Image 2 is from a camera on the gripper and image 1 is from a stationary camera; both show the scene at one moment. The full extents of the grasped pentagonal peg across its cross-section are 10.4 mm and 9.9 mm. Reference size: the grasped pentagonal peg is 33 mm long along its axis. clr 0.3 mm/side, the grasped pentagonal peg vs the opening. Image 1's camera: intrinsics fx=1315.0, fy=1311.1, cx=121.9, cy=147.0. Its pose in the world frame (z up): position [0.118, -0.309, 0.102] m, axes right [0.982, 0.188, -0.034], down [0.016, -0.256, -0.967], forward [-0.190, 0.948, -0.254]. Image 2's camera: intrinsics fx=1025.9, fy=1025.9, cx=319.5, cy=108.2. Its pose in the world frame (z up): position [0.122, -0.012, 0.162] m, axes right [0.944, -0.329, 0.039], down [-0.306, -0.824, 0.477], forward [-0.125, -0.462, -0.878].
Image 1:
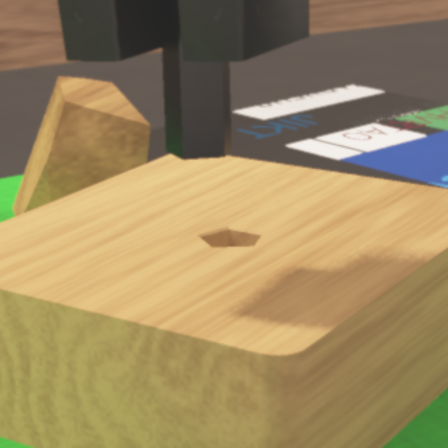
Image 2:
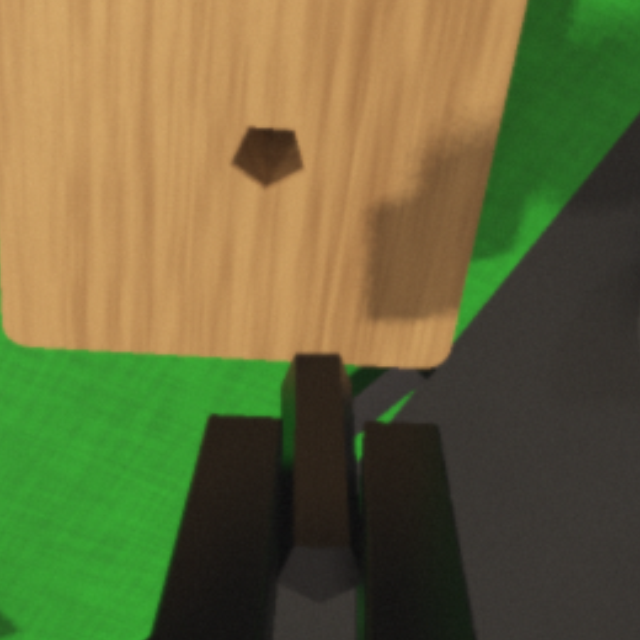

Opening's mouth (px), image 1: [231, 237]
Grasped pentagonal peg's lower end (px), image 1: [200, 152]
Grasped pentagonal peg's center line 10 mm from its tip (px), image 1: [198, 89]
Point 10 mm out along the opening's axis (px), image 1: [230, 183]
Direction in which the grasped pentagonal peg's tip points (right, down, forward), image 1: [0.05, 0.97, 0.23]
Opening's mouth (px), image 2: [269, 156]
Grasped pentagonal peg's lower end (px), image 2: [316, 376]
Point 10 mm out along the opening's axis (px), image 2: [269, 192]
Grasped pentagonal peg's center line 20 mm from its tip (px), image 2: [319, 484]
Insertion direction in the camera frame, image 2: [-0.04, -0.48, 0.88]
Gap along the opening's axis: 22.4 mm
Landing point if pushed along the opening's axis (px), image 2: [311, 280]
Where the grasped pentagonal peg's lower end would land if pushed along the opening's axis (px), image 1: [202, 287]
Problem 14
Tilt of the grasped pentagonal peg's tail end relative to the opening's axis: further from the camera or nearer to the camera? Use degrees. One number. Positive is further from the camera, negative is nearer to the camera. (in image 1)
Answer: +1
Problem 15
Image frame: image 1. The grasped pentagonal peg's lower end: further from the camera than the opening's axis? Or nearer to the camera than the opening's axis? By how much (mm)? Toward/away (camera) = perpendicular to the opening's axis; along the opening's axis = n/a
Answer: Nearer, 24.5 mm
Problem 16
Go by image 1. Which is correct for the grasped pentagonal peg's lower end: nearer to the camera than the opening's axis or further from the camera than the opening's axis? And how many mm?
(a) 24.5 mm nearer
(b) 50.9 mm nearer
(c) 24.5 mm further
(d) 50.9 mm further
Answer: a
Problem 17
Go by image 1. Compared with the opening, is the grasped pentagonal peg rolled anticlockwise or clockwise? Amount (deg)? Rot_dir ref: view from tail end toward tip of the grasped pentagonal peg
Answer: Anticlockwise, 5 degrees
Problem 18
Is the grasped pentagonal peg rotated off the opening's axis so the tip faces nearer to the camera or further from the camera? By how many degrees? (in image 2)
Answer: Further, 1 degree
